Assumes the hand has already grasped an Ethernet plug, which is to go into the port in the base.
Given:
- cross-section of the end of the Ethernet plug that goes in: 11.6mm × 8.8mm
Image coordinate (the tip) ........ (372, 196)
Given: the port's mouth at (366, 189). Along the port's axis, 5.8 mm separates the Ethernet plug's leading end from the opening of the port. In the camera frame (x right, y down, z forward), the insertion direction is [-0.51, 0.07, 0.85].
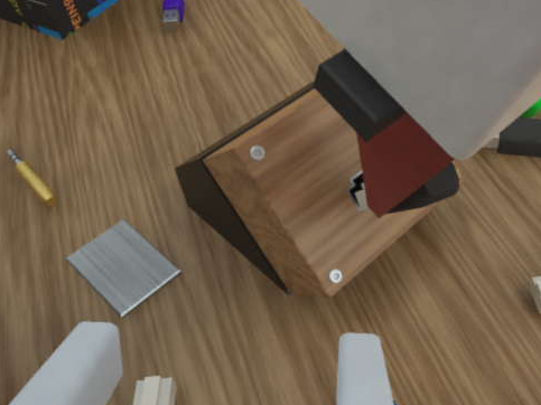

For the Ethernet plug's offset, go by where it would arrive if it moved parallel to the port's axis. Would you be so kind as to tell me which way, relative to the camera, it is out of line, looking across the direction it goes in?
Toward the camera
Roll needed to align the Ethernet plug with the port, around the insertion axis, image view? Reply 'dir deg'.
ccw 16
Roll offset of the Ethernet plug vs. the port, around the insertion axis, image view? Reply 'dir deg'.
cw 16
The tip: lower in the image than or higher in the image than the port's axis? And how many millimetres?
Lower, 2.7 mm
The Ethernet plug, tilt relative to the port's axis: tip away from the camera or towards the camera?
Away
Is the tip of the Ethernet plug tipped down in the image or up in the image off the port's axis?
Down
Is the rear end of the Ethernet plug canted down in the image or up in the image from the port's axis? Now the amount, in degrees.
Up, 3°
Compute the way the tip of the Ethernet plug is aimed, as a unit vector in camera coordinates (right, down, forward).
[-0.36, 0.11, 0.93]
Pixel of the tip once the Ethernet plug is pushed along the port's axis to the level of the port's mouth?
(363, 197)
